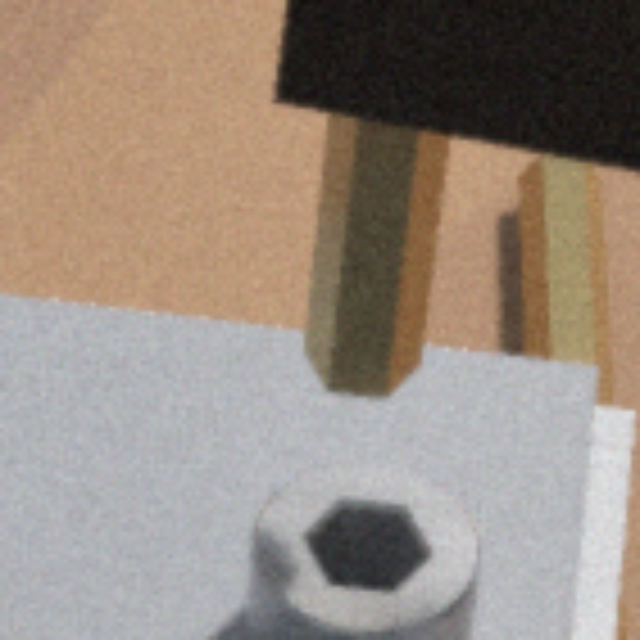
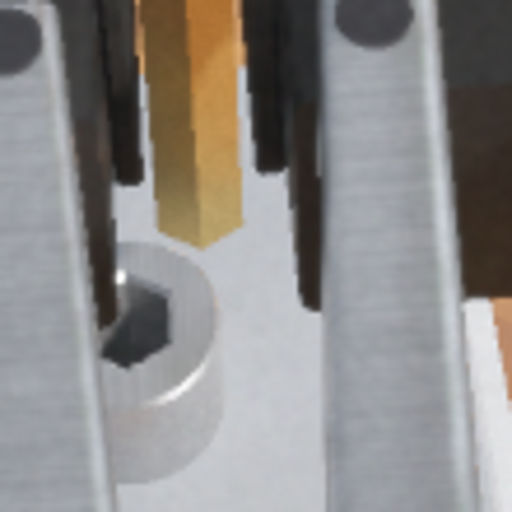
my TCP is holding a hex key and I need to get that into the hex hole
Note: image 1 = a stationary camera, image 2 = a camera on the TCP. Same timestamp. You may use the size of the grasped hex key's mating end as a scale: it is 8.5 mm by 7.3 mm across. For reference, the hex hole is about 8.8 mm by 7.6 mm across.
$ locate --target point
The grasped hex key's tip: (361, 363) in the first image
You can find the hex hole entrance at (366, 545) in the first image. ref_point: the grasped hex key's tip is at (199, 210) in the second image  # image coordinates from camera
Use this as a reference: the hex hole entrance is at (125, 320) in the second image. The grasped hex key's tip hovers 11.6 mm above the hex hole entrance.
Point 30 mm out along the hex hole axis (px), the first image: (395, 262)
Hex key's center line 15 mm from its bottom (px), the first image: (378, 219)
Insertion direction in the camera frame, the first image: [-0.03, 0.70, 0.72]
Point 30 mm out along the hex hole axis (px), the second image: (102, 91)
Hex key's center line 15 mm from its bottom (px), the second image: (191, 95)
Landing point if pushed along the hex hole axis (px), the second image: (205, 294)
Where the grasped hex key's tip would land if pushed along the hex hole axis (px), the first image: (351, 469)
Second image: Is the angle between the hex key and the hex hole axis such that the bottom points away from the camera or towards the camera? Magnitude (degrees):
1 degree away
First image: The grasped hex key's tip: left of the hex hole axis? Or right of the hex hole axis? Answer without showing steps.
Left
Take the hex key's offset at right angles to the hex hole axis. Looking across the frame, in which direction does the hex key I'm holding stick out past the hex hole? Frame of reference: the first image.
To the left.
